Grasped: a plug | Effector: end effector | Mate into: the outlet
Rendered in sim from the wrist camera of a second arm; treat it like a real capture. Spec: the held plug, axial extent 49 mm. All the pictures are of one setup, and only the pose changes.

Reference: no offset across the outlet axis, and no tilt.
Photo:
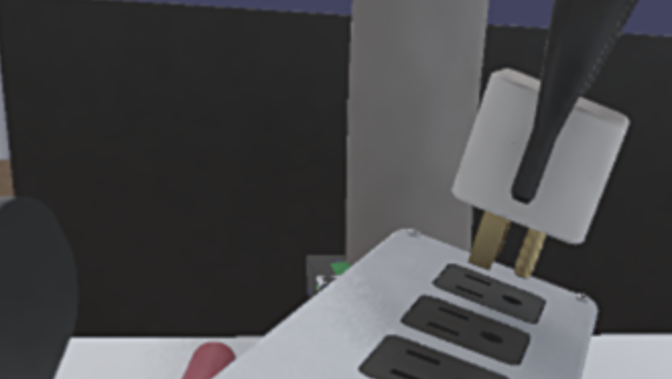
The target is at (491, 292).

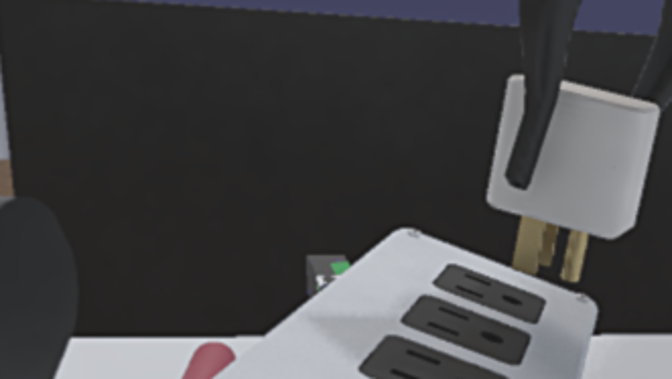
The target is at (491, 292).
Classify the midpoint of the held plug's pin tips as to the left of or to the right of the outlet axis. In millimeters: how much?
13 mm right
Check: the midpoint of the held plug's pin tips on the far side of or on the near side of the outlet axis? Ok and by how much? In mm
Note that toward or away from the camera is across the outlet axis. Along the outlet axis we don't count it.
2 mm to the near side

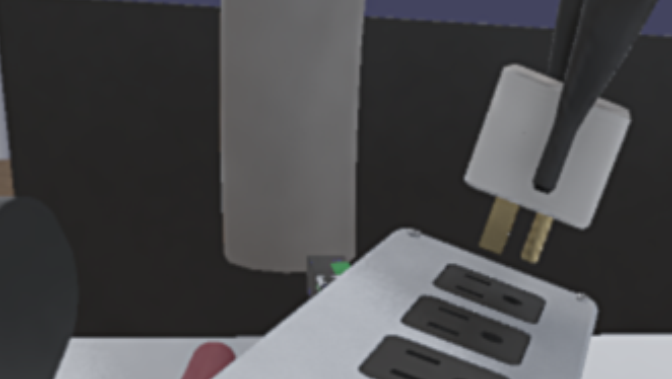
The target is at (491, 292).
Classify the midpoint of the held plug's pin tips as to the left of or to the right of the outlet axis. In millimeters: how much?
1 mm right
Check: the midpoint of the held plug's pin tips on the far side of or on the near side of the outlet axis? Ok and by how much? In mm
17 mm to the far side

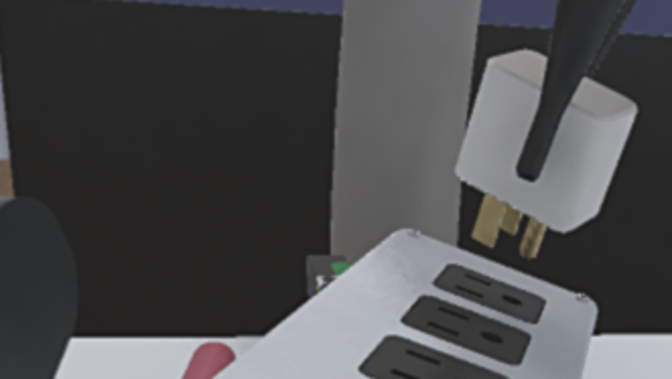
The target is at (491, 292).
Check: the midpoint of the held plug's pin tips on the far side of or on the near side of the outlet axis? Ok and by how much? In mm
10 mm to the far side

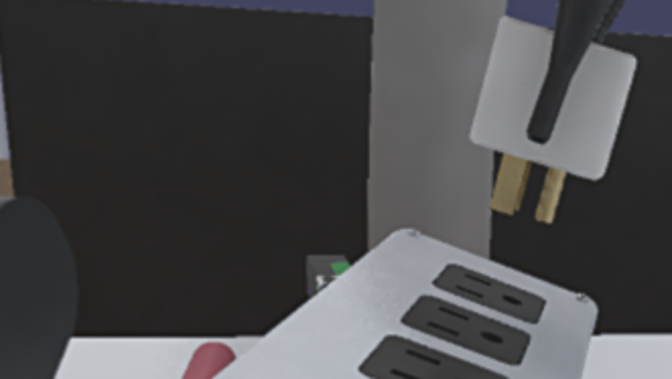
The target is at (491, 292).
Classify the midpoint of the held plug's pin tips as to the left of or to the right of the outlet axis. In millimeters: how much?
1 mm right
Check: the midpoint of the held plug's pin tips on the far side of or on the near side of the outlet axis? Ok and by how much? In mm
9 mm to the far side

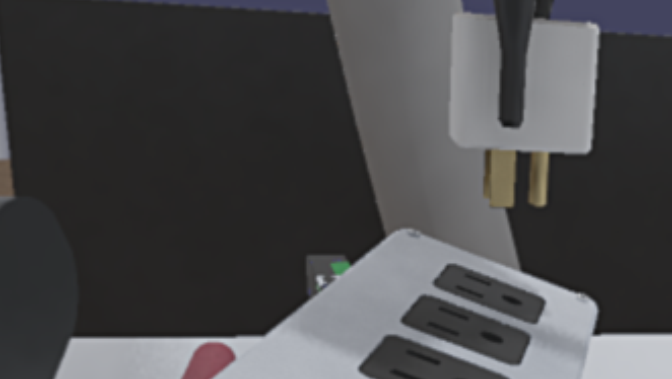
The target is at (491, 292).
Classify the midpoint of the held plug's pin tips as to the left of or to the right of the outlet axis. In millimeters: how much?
2 mm left
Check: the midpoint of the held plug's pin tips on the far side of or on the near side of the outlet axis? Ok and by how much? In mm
11 mm to the far side

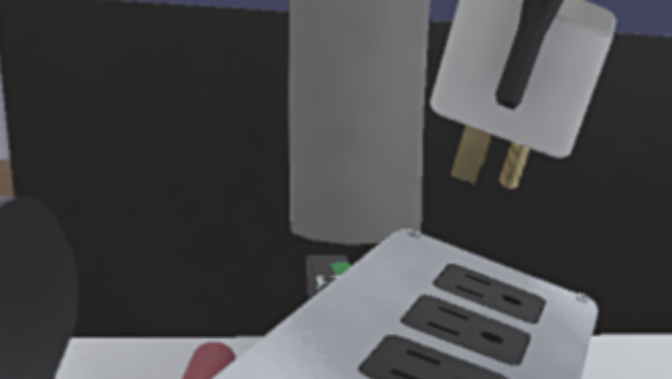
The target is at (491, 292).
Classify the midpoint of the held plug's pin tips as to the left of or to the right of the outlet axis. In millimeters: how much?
12 mm left
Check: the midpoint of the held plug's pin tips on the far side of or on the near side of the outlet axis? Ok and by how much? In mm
1 mm to the near side

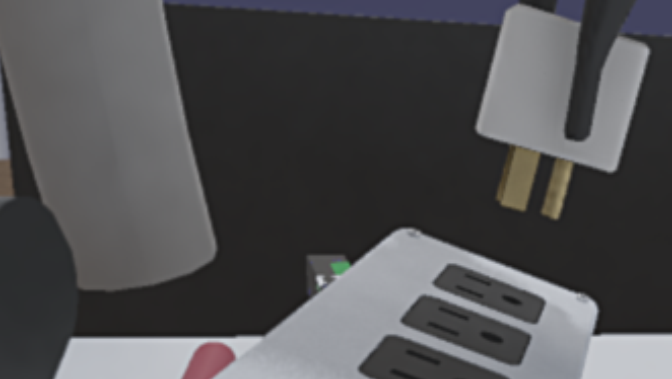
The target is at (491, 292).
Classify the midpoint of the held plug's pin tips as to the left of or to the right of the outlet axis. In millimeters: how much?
2 mm right
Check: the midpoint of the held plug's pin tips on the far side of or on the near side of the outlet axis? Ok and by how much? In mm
0 mm
